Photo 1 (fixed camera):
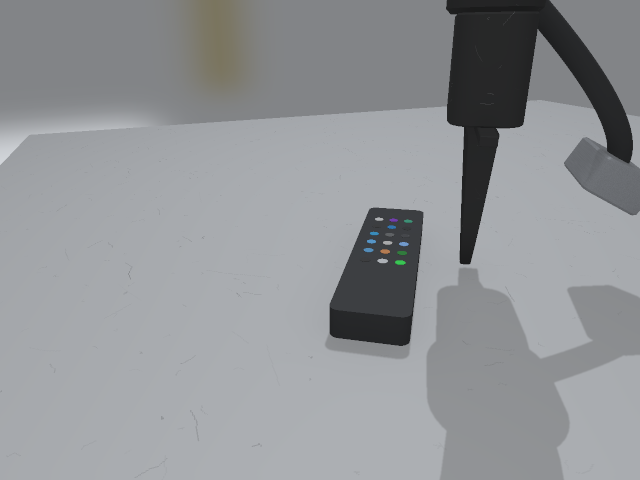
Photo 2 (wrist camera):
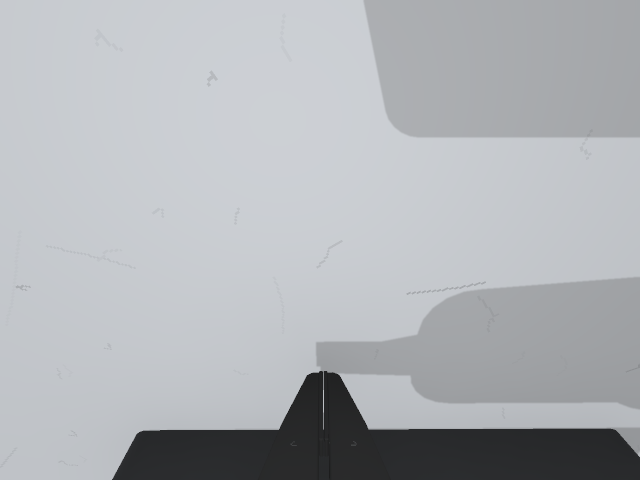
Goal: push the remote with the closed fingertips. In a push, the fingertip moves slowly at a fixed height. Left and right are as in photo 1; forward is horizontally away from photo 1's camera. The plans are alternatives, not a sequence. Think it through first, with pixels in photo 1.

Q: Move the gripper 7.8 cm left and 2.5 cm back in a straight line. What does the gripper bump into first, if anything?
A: Path of the gripper's tip: (464, 262) to (362, 279)
Height above the table: 0.5 cm to 0.5 cm
After 3.4 cm, a finger hits the remote at (418, 250).
Answer: The remote

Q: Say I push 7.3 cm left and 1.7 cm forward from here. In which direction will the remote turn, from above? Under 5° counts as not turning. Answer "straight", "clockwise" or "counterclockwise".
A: Center of mass: (385, 261)
Path: (464, 262) to (364, 253)
Looking along the push, its line passes 1.9 cm right of the center of mass.
Pushing on the right turns it counterclockwise.
Answer: counterclockwise

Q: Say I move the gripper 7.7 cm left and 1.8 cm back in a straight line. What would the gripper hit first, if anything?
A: Path of the gripper's tip: (464, 262) to (363, 274)
Height above the table: 0.5 cm to 0.5 cm
After 3.3 cm, a finger hits the remote at (419, 248).
Answer: The remote

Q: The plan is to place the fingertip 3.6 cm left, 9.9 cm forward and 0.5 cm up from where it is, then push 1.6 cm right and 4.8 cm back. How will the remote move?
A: Center of mass: (385, 261)
Path: (397, 211) to (424, 230)
Looking along the push, its line passes 5.5 cm left of the center of mass.
Pushing on the left turns it clockwise.
Answer: It slides, and turns clockwise by about 10° (seen from above).

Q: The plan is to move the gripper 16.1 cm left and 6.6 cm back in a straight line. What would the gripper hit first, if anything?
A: Path of the gripper's tip: (464, 262) to (234, 311)
Height above the table: 0.5 cm to 0.5 cm
After 3.6 cm, a finger hits the remote at (419, 248).
Answer: The remote
